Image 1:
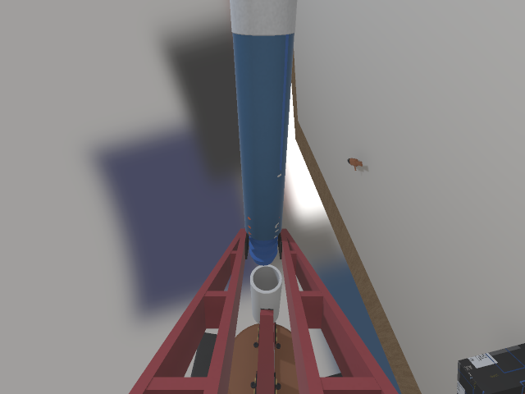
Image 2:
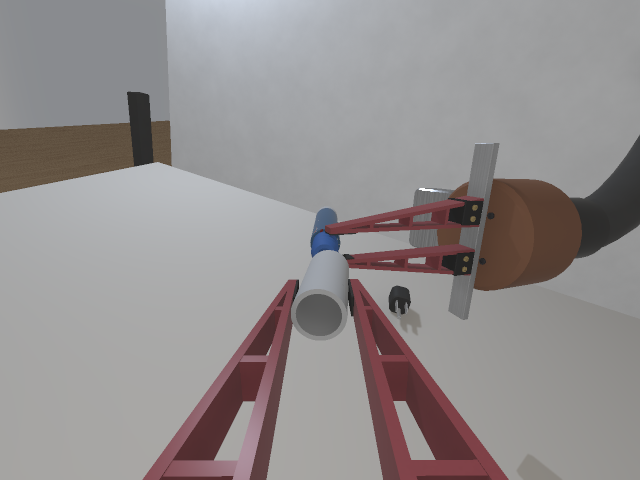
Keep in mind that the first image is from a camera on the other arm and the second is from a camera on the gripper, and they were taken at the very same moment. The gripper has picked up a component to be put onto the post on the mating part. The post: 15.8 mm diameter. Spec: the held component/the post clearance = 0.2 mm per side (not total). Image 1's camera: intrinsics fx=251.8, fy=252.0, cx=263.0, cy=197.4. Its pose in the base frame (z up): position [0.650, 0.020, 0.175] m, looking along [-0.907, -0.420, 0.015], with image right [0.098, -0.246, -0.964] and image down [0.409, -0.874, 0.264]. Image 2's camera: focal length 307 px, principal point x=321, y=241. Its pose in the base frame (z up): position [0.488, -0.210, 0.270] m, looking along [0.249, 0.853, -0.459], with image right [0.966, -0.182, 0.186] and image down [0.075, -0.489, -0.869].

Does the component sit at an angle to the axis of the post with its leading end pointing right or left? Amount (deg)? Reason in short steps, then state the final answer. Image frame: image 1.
Leading end at x=266, y=278
30 mm back along its center line: x=265, y=300
If it were straight, that would be at x=265, y=303
The difference has a component of 0.2 px left
At about 1.46 px/mm, that's 0.2 / 1.46 = 0.1 mm
Its back end leans asin(0.1 / 30) = 0° that way
Answer: 0°
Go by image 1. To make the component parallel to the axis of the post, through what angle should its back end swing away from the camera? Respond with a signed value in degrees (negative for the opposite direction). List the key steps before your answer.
Leading end at x=266, y=278
30 mm back along its center line: x=265, y=300
If it were straight, that would be at x=265, y=303
The difference has a component of 3.0 px away from the camera
At about 1.38 px/mm, that's 3.0 / 1.38 = 2.2 mm
Its back end leans asin(2.2 / 30) = 4° that way, so its leading end points towards the camera
Answer: -4
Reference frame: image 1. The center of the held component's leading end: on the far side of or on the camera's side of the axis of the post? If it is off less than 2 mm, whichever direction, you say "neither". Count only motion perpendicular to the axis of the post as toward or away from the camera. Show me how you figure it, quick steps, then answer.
Image 1: leading end at x=266, y=278, post at x=263, y=256
Image 2: leading end at x=329, y=268, post at x=324, y=255
Let g be the gap along the axis, d the offset away from image 1's camera, and s the offset to the right in image 1
s ≈ 1.7 mm
In image 1 it looks 12.6 mm out along the axis: 0.62 g - 0.79 d + 0.01 s = 12.6
In image 2 it looks 2.5 mm across the axis (right is positive): -1.0 d + 0.02 s = 2.5
Solving: g = 17.2 mm, d = -2.5 mm
Answer: Camera's side
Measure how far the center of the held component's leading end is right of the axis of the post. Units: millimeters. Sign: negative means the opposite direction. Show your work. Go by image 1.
Leading end at x=266, y=278, post at x=263, y=256
Gap along the axis ≈ 17.2 mm
Pushed straight on, it lands at x=266, y=260
Its miss has a component of 3.0 px right
Scale that way ≈ 1.75 px/mm
Offset = 3.0 / 1.75 = 1.7 mm
Answer: +1.7
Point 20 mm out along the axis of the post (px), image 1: x=263, y=277
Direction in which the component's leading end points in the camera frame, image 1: [0.00, -0.73, -0.68]
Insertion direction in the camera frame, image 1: [0.00, -0.78, -0.62]
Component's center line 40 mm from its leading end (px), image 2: x=321, y=305
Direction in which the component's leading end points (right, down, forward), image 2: [0.10, -0.25, 0.96]
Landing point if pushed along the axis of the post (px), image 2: x=329, y=258
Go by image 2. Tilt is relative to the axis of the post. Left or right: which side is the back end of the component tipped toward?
Left
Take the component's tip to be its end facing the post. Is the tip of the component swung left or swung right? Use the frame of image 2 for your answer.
It's swung right.
